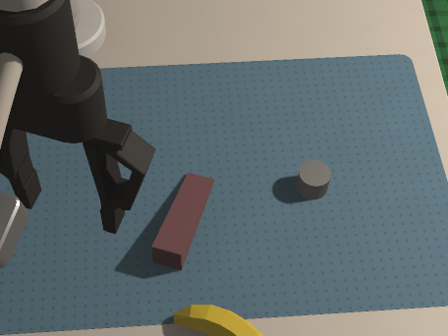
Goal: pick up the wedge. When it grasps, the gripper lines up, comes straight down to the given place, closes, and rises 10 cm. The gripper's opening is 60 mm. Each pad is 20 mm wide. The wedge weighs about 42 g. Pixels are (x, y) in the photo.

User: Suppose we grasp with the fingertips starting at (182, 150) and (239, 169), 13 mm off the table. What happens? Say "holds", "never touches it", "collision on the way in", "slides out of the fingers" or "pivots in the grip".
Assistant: never touches it
